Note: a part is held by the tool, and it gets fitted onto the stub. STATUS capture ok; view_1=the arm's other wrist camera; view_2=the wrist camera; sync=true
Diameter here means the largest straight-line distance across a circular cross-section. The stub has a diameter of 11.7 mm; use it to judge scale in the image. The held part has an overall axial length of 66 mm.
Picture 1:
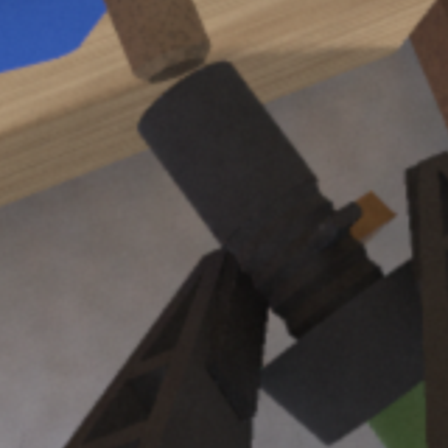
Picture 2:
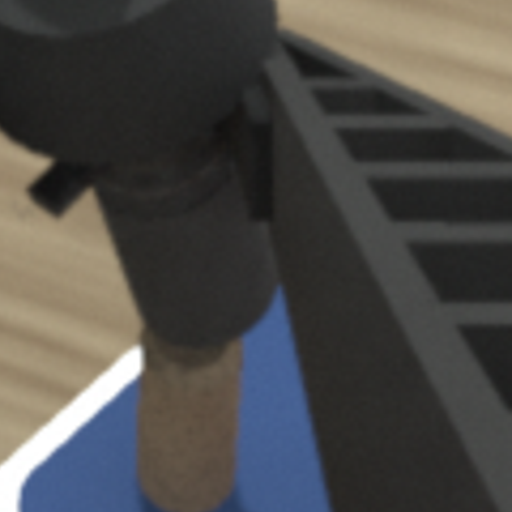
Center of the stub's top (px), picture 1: (176, 70)
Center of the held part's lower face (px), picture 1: (184, 96)
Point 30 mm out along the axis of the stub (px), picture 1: (258, 267)
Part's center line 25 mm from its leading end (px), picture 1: (286, 234)
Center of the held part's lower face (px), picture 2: (206, 283)
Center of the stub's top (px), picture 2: (191, 334)
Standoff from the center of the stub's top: 3 mm
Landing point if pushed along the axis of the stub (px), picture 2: (205, 301)
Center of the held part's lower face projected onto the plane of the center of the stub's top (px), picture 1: (176, 78)

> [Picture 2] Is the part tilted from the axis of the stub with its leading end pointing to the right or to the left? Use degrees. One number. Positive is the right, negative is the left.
+14

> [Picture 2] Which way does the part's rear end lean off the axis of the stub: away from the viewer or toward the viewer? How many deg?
2 degrees toward

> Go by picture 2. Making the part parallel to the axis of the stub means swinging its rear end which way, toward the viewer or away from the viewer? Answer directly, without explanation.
Away

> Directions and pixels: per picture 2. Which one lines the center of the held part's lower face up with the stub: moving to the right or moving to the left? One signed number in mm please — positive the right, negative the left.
-1

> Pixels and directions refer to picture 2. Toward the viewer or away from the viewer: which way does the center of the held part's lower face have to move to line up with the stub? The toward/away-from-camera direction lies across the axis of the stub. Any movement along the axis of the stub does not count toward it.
Toward
